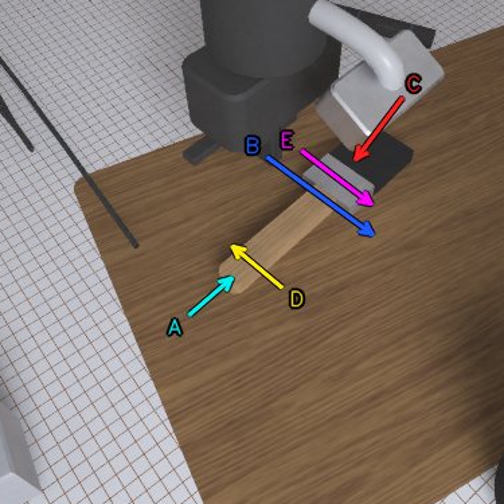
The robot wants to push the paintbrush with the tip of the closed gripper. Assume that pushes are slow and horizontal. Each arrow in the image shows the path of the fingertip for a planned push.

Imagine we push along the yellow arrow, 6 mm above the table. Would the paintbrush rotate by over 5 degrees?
Yes.
